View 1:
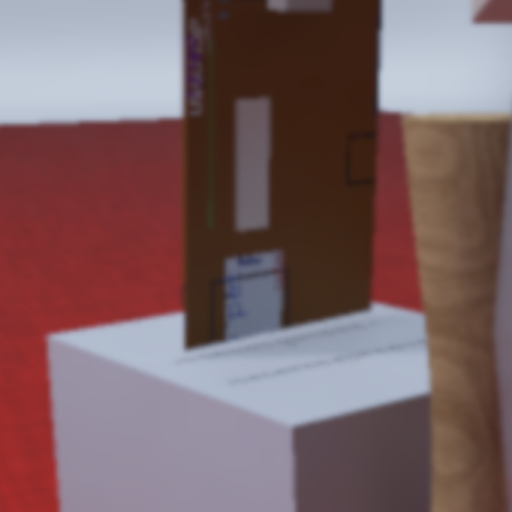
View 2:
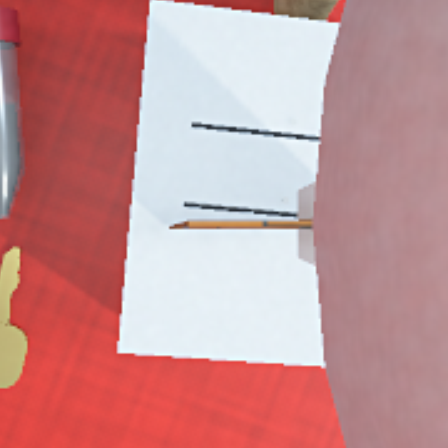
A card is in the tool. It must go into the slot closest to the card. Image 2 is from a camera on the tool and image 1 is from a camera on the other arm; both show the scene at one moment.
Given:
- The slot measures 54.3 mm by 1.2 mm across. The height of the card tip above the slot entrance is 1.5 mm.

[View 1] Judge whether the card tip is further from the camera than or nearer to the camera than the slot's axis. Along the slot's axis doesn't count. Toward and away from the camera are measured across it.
further

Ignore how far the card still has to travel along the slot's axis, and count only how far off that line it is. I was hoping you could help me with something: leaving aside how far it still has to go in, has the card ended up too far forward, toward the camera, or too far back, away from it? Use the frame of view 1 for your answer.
back

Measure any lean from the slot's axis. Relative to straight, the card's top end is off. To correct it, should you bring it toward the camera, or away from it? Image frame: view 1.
away

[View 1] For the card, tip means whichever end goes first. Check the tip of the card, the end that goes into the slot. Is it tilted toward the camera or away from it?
Away from it

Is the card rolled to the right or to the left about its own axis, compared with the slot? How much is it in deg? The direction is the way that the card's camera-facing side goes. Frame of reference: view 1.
5° right
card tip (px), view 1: (283, 329)
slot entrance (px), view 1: (281, 341)
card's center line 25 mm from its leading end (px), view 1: (285, 218)
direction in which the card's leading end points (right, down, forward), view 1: [-0.04, 0.96, 0.27]
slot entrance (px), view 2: (283, 214)
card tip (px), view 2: (270, 227)
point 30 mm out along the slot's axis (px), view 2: (306, 220)
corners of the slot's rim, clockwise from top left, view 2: (188, 202), (376, 220), (376, 225), (187, 207)
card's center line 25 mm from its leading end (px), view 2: (287, 226)
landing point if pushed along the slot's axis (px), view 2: (269, 227)
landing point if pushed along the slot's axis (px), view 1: (283, 335)
